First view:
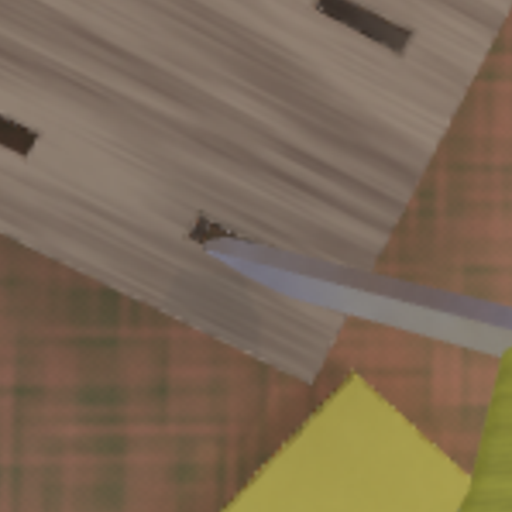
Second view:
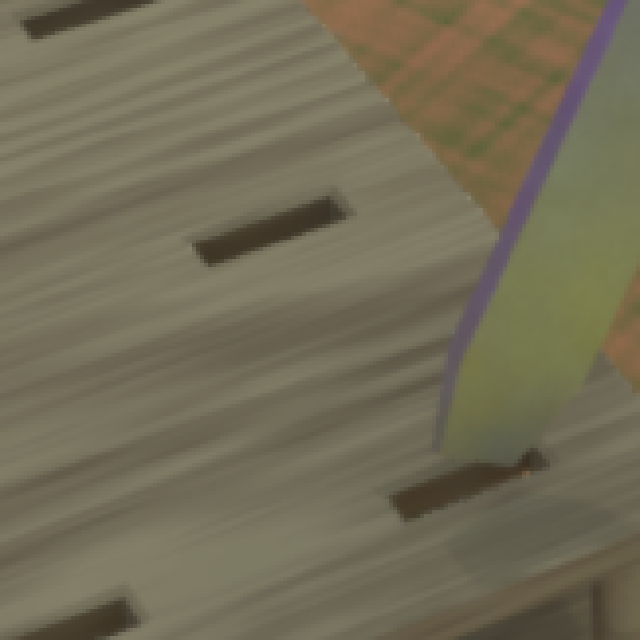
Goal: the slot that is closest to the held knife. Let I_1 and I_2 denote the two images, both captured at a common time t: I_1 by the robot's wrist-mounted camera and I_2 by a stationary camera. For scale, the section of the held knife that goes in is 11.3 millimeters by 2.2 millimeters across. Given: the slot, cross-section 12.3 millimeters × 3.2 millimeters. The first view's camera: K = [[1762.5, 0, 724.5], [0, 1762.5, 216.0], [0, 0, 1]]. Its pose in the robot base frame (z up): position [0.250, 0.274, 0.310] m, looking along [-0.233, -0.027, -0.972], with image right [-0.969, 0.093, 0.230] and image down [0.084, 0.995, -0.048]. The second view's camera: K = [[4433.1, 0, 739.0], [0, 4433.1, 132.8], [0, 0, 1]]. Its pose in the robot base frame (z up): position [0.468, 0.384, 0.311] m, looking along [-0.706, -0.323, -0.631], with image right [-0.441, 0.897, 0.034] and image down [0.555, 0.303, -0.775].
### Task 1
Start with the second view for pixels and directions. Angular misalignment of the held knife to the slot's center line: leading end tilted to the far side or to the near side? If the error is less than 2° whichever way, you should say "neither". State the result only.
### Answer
near side

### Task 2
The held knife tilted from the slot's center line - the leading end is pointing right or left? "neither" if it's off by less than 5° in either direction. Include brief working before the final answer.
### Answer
Leading end at [473, 458]
20 mm back along its center line: [581, 223]
If it were straight, that would be at [472, 252]
The difference has a component of 111.3 px right
At about 13.93 px/mm, that's 111.3 / 13.93 = 8.0 mm
Its rear end leans asin(8.0 / 20) = 24° that way, so its leading end points left
So: left

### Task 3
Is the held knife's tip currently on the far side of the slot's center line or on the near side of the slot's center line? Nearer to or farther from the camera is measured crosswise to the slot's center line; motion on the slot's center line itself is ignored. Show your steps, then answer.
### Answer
Leading end at [473, 458], slot at [468, 475]
Gap along the axis ≈ 3.5 mm
Pushed straight in, it lands at [473, 492]
Its miss has a component of 17.3 px to the near side
Scale that way ≈ 9.3 px/mm
Offset = 17.3 / 9.3 = 1.9 mm
So: near side

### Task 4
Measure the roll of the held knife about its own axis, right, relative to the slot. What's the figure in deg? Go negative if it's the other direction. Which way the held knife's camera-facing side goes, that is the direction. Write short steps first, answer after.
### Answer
Across its leading end, its midline runs from [434, 452] to [510, 463]
Matched to the slot, that would run from [436, 453] to [509, 462]
So it's rolled about 3° left
So: -3

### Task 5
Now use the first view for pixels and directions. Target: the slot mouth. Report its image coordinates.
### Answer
[238, 248]

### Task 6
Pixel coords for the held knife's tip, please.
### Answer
[226, 258]

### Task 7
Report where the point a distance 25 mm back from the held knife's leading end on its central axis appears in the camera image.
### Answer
[331, 286]

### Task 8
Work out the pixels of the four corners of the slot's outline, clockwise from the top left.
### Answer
[199, 214], [289, 259], [277, 282], [187, 237]

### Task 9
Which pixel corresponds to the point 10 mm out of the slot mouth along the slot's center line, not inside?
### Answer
[235, 246]

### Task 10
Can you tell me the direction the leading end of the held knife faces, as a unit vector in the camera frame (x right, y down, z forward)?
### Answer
[-0.68, -0.11, 0.73]

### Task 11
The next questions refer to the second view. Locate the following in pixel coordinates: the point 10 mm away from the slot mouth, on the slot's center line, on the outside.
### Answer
[467, 376]

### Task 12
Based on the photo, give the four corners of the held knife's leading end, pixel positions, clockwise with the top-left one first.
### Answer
[431, 448], [507, 460], [514, 467], [438, 456]

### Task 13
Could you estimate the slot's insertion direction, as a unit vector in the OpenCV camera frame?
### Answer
[-0.03, 0.78, 0.63]

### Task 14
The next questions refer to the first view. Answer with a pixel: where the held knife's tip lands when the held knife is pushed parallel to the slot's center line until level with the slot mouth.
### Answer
[227, 259]
